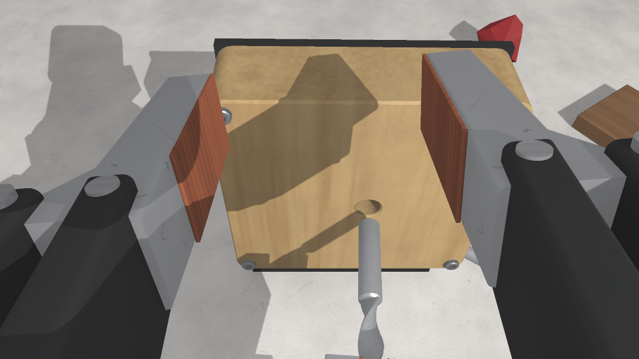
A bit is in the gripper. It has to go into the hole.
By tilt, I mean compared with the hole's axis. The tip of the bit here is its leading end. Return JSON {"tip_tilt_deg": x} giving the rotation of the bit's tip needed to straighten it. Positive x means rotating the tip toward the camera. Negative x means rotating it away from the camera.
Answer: {"tip_tilt_deg": 9}

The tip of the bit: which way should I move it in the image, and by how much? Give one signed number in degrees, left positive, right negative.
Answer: 3°
